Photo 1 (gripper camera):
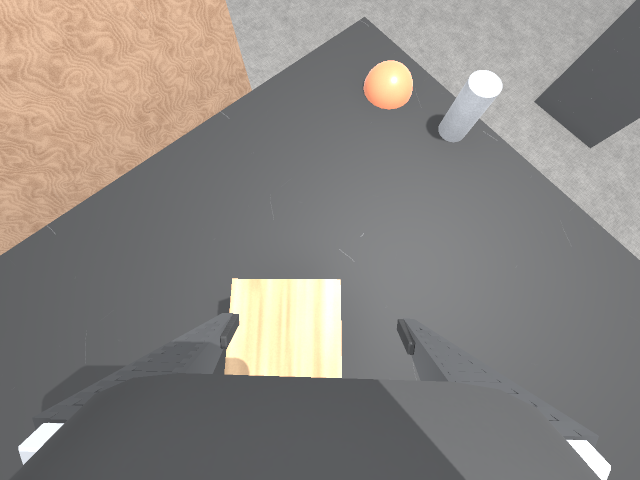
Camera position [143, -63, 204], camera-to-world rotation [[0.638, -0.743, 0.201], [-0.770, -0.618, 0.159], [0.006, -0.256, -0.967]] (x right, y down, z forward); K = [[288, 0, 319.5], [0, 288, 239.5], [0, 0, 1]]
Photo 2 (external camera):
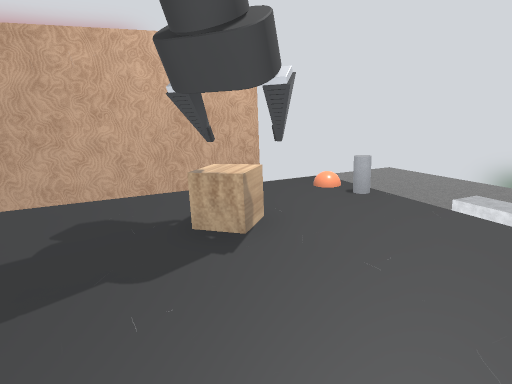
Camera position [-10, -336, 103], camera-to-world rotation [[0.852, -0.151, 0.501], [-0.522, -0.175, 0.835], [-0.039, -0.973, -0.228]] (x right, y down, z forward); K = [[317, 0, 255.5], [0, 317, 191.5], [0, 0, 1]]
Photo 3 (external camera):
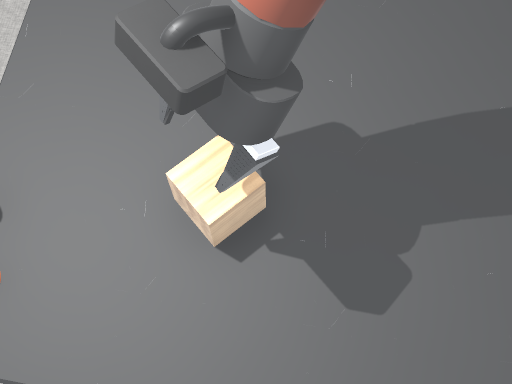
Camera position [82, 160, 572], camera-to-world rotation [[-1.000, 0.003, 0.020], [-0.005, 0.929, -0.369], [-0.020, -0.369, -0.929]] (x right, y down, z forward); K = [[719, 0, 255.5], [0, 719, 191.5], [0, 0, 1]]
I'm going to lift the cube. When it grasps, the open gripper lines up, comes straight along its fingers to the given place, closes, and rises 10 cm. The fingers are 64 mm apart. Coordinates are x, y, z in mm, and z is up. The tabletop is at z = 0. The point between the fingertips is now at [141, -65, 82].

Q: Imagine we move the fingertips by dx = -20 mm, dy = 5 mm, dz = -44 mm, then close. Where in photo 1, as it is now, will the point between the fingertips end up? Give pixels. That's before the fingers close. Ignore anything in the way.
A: [287, 343]

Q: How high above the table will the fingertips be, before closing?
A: 38 mm

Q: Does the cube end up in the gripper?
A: Yes

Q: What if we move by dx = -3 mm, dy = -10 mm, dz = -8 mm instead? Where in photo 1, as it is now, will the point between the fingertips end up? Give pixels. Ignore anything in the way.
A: [331, 341]

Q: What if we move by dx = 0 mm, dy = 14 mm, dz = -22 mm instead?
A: [296, 301]
